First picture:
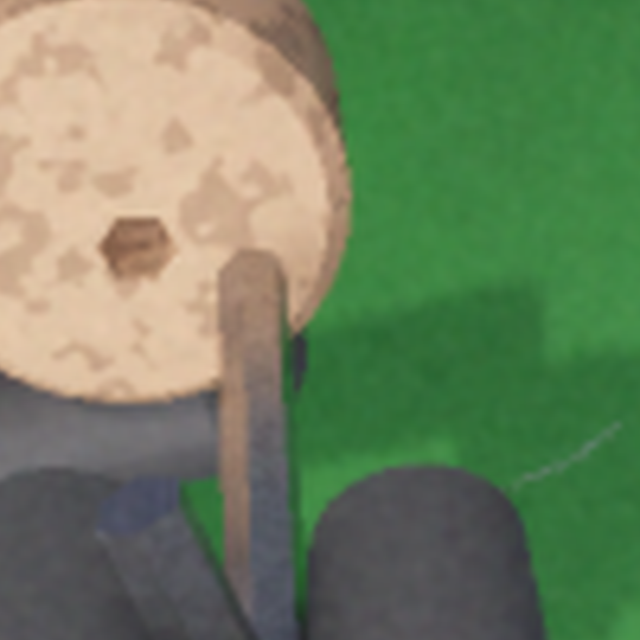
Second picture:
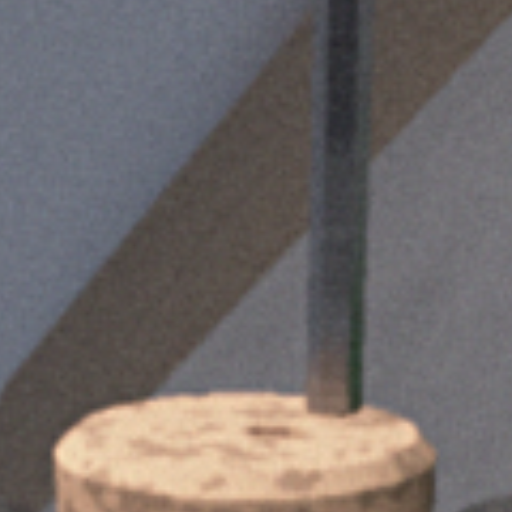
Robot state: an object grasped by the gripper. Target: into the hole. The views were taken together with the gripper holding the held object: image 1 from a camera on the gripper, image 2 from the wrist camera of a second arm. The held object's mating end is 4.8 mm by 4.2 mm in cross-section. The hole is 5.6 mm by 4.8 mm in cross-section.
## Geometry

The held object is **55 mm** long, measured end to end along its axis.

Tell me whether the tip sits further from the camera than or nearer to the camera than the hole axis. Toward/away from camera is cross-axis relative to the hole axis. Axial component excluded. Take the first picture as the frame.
further

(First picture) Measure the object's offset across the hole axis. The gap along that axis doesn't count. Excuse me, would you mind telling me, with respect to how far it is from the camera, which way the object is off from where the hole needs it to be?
Too far from the camera

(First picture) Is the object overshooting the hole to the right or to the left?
right

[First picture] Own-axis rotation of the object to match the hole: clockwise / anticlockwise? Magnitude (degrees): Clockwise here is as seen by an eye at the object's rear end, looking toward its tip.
6° anticlockwise
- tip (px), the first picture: (252, 273)
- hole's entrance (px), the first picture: (138, 250)
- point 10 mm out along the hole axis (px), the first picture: (136, 323)
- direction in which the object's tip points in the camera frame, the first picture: [0.00, -0.60, 0.80]
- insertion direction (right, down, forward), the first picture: [0.00, -0.60, 0.80]
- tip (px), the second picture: (333, 412)
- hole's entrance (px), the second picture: (275, 430)
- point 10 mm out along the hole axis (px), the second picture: (276, 309)
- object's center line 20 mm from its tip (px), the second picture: (339, 173)
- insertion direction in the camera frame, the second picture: [0.00, 0.95, 0.33]
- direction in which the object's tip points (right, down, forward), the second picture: [0.00, 0.94, 0.33]
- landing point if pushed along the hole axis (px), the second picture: (333, 414)
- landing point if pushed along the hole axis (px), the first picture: (252, 272)
